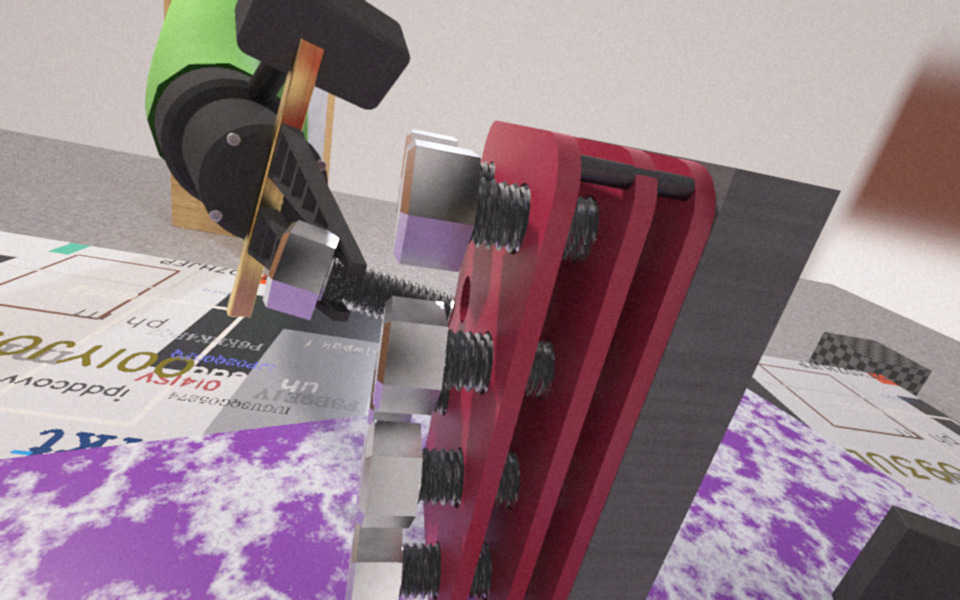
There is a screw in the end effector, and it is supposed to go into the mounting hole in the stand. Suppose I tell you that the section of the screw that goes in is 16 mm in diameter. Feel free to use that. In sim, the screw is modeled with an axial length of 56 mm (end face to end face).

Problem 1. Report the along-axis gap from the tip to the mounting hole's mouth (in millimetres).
5.5 mm
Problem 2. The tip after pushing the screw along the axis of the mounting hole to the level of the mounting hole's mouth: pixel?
(462, 318)
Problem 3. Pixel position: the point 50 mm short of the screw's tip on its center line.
(298, 268)
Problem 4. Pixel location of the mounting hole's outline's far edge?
(460, 299)
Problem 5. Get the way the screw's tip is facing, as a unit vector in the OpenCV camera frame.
[0.90, 0.32, 0.30]
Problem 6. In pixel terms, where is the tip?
(446, 316)
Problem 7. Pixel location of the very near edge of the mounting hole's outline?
(469, 299)
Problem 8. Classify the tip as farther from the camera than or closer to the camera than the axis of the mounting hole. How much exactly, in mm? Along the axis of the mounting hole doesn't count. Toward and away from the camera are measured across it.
farther, 0.5 mm
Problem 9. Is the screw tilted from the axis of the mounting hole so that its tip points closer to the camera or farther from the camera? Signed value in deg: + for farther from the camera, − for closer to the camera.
6
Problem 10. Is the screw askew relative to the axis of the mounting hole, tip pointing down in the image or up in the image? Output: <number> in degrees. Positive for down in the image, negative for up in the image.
11
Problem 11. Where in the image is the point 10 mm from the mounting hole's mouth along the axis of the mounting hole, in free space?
(436, 295)
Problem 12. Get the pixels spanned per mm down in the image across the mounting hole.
2.9
